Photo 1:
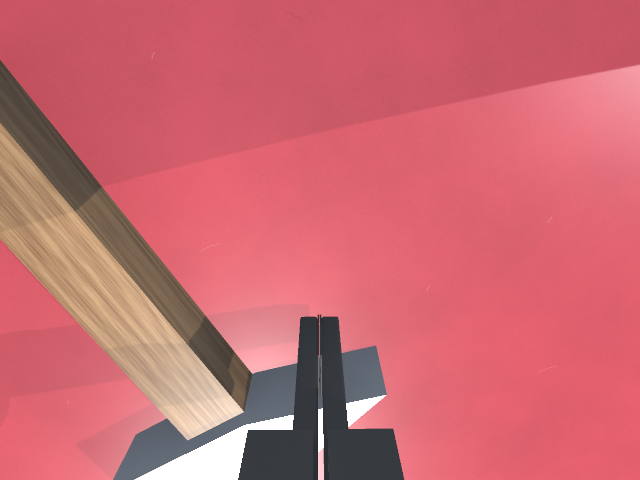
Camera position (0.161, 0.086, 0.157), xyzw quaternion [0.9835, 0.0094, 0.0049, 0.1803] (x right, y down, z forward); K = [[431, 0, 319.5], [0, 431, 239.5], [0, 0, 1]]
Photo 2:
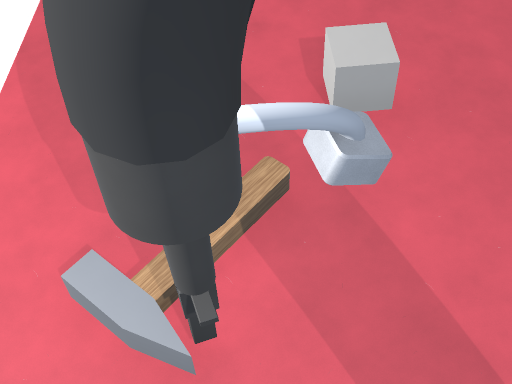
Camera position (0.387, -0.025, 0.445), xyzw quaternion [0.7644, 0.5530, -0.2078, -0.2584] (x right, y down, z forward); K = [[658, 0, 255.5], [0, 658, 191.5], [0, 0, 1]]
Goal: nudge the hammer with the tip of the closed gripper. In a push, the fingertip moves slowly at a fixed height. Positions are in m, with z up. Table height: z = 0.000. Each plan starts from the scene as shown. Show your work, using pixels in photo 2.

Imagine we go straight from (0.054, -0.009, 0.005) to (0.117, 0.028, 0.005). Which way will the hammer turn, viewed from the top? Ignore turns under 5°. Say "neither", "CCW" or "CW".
Center of mass: (132, 301)
Path: (170, 222) to (234, 270)
Looking along the push, its line passes 0.073 m left of the center of mass.
Pushing on the left turns it clockwise.
Answer: CW

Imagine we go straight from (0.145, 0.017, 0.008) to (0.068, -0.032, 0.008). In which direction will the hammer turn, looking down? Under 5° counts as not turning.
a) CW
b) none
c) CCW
Center of mass: (132, 301)
Path: (229, 304) to (145, 240)
Looking along the push, its line passes 0.047 m right of the center of mass.
Pushing on the right turns it counterclockwise.
Answer: c

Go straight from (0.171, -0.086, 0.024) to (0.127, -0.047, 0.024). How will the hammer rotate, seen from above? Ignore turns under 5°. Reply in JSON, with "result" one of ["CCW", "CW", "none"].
Center of mass: (132, 301)
Path: (95, 367) to (138, 297)
Looking along the push, its line passes 0.007 m right of the center of mass.
Pushing on the right turns it counterclockwise.
Answer: {"result": "CCW"}

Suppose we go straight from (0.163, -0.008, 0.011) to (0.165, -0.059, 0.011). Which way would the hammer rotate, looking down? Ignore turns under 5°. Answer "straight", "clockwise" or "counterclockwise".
Center of mass: (132, 301)
Path: (203, 332) to (134, 355)
Looking along the push, its line passes 0.041 m left of the center of mass.
Pushing on the left turns it clockwise.
Answer: clockwise

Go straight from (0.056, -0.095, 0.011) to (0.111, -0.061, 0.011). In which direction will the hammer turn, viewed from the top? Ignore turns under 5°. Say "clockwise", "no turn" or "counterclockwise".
Center of mass: (132, 301)
Path: (64, 248) to (118, 293)
The line of the push goes through the center of mass.
That leaves almost no lever to turn it.
Answer: no turn
